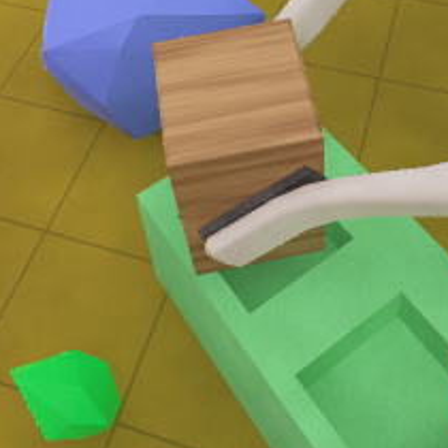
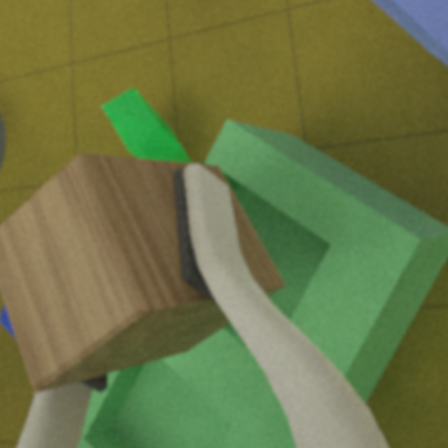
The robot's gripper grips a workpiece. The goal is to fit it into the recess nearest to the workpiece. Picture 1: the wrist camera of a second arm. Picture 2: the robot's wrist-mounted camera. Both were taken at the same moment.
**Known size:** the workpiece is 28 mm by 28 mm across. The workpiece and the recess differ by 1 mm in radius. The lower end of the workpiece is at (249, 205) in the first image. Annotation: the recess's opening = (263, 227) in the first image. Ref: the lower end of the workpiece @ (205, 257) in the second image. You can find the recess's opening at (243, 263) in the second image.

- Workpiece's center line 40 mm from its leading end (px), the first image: (235, 102)
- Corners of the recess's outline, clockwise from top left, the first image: (177, 215), (276, 152), (353, 238), (249, 314)
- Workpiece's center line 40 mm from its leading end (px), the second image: (78, 269)
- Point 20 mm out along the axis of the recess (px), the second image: (200, 268)
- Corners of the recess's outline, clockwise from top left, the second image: (222, 171), (331, 244), (266, 364), (166, 279)
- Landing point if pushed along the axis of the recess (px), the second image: (231, 254)
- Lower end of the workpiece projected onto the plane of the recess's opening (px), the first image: (252, 234)

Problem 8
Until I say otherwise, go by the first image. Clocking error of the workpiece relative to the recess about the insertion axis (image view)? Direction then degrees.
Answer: CW 26 deg

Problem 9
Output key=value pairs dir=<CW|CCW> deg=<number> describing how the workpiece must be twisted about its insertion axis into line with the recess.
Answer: dir=CCW deg=26

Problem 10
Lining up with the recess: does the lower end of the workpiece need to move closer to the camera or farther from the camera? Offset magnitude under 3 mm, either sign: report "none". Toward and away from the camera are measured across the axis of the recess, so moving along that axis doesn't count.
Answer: none

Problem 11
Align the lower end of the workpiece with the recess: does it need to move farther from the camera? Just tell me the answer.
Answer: Yes

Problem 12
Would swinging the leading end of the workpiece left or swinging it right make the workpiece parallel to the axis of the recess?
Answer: Left

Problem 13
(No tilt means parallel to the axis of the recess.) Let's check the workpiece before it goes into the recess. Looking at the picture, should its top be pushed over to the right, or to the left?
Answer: Right

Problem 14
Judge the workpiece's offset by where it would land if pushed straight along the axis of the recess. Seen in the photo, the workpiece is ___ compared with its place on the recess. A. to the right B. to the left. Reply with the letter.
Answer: B

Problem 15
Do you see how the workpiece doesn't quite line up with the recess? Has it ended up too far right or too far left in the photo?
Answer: It's ended up too far left.

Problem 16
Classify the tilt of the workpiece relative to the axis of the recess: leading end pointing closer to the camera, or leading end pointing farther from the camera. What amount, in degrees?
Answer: Farther, 4 deg

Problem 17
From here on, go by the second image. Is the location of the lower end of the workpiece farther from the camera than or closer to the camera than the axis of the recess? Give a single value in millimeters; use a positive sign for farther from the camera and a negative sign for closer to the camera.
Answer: 2.6

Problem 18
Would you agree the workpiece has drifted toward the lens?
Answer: No
